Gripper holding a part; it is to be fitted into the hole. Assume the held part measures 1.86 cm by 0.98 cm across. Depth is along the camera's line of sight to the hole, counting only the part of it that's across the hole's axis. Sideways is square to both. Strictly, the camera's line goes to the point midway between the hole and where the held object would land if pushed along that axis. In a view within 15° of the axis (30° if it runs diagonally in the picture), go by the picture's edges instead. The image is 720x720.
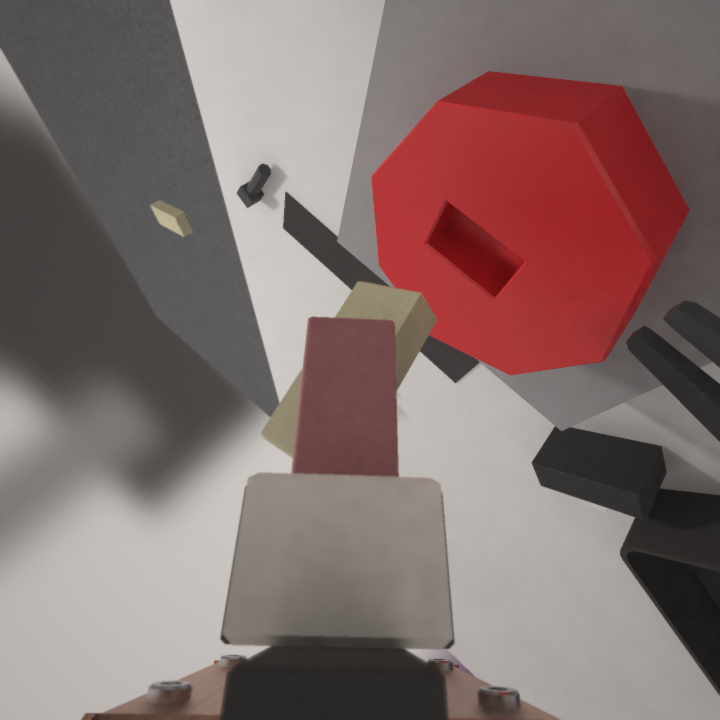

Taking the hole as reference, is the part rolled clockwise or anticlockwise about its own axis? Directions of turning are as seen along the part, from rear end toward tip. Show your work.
Across its tip, its midline runs from [370, 292] to [428, 304]
Matched to the hole, that would run from [365, 279] to [430, 316]
So it's rolled about 37° anticlockwise
Answer: Anticlockwise
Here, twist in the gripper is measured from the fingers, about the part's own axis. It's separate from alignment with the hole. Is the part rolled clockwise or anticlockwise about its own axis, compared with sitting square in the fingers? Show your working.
Across its tip, its midline runs from [370, 292] to [428, 304]
Square in the fingers, that would run from [365, 282] to [431, 314]
So it's rolled about 28° anticlockwise
Answer: Anticlockwise
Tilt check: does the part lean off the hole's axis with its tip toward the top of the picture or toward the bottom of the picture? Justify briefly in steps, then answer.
Tip at [398, 297]
10 mm back along its center line: [376, 333]
If it were straight, that would be at [370, 322]
The difference has a component of 12.0 px toward the bottom of the picture
At about 4.48 px/mm, that's 12.0 / 4.48 = 2.7 mm
Its rear end leans asin(2.7 / 10) = 16° that way, so its tip points toward the top of the picture
Answer: Up
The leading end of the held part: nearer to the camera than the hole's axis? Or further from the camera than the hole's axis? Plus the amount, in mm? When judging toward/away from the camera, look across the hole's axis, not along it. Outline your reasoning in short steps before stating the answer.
Tip at [398, 297], hole at [471, 252]
Gap along the axis ≈ 25.5 mm
Pushed straight in, it lands at [458, 243]
Its miss has a component of 3.6 px further from the camera
Scale that way ≈ 3.0 px/mm
Offset = 3.6 / 3.0 = 1.2 mm
Answer: 1.2 mm further
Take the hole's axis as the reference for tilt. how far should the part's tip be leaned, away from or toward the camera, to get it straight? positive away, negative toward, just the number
+13°
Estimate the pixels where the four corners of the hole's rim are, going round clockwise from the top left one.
[446, 202], [524, 262], [493, 298], [426, 244]
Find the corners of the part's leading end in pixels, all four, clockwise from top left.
[362, 281], [421, 292], [435, 315], [378, 302]
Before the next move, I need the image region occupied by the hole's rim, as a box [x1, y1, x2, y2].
[426, 202, 524, 298]
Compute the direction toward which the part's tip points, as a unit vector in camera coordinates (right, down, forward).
[0.51, -0.83, 0.22]
